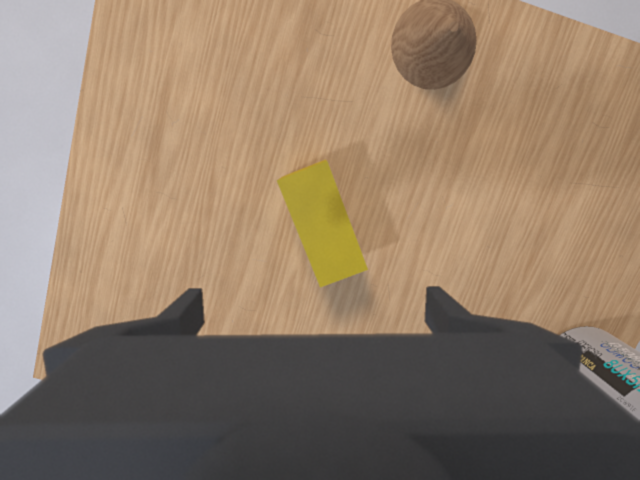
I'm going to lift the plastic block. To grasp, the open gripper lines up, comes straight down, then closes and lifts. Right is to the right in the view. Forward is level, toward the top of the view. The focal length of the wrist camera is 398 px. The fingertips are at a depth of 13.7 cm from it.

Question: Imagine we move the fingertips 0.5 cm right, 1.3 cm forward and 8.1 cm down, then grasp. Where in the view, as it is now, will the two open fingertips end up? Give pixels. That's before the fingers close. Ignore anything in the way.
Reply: [252, 226] and [394, 225]

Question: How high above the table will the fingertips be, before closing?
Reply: 2.8 cm

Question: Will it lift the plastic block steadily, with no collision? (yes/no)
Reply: yes
